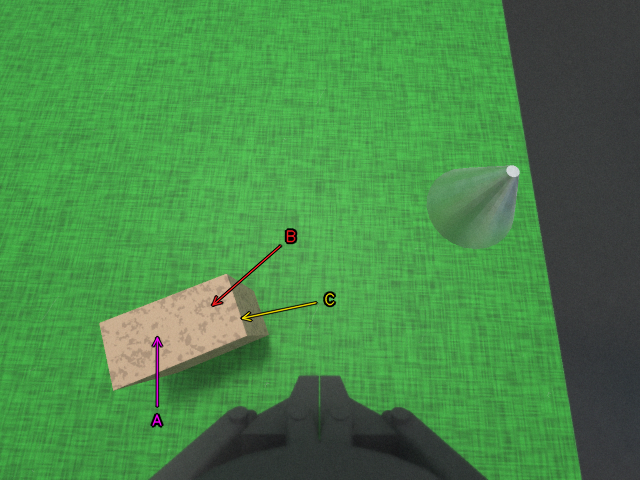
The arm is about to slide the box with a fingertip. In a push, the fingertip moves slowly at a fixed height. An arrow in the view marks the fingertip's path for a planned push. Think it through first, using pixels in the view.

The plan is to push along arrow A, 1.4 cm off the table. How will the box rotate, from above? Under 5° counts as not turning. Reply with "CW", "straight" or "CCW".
Center of mass: [199, 329]
Path: [157, 406] to [157, 337]
Looking along the push, its line passes 3.6 cm left of the center of mass.
Pushing on the left turns it clockwise.
Answer: CW
